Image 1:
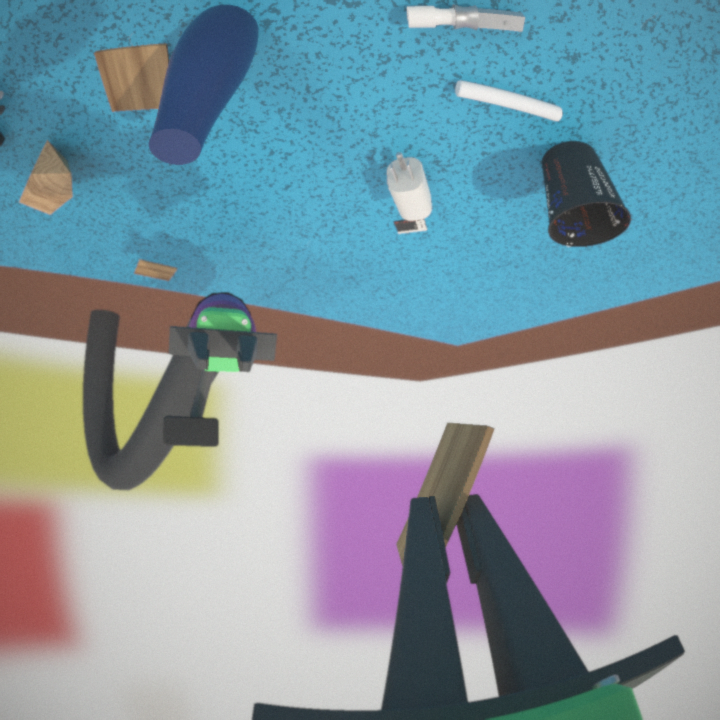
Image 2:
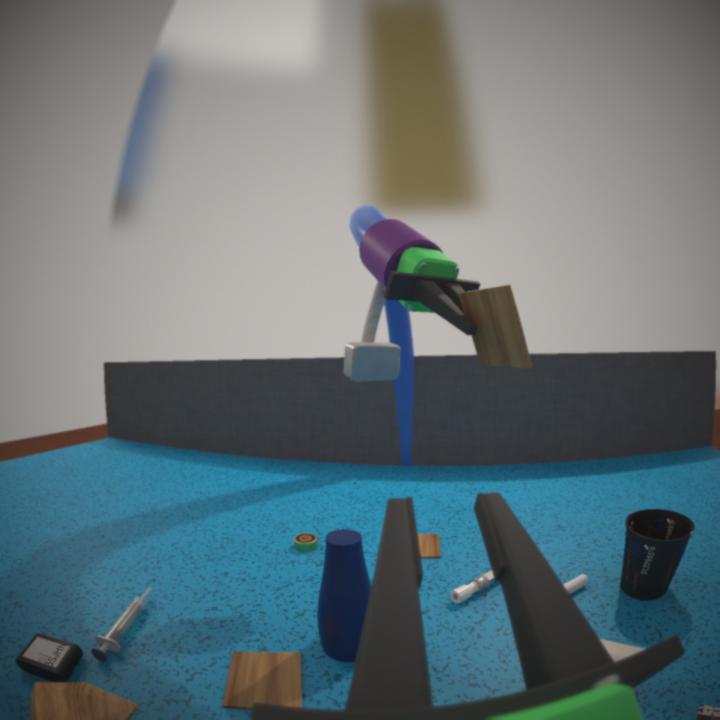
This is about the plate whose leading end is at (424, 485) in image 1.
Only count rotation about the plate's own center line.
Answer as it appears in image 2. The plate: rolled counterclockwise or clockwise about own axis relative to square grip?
counterclockwise
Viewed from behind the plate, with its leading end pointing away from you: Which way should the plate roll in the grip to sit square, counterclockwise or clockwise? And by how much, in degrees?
counterclockwise, 22°
